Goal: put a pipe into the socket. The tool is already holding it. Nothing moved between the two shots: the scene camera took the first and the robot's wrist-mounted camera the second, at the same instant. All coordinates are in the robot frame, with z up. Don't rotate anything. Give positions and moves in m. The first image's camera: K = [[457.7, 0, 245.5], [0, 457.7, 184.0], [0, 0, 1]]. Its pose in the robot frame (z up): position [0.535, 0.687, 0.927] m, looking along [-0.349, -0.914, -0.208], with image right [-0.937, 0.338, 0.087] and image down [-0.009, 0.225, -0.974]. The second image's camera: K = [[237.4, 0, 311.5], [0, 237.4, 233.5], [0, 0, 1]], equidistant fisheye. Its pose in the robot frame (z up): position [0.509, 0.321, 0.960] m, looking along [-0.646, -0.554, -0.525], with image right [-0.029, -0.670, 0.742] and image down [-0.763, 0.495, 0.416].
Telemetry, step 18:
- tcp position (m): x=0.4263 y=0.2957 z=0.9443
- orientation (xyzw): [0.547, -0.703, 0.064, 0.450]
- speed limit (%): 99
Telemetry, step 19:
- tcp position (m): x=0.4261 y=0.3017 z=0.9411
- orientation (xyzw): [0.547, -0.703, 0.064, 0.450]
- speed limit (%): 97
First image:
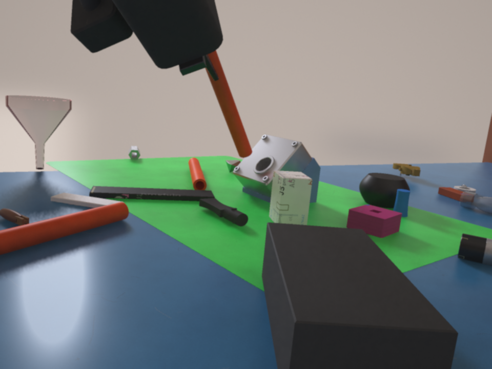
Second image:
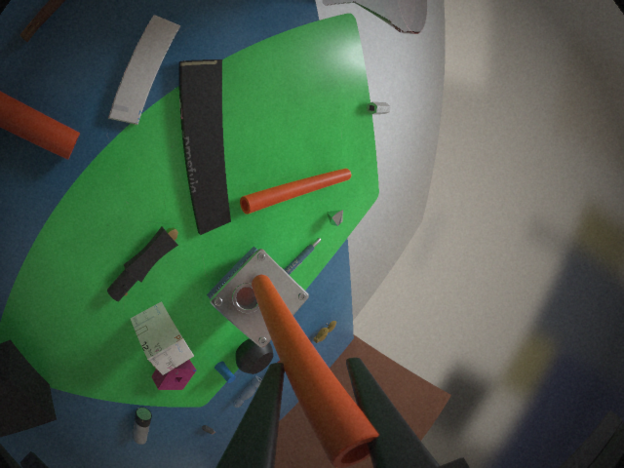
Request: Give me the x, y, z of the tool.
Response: x=0.4261 y=0.3017 z=0.9411
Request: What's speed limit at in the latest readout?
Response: 97%
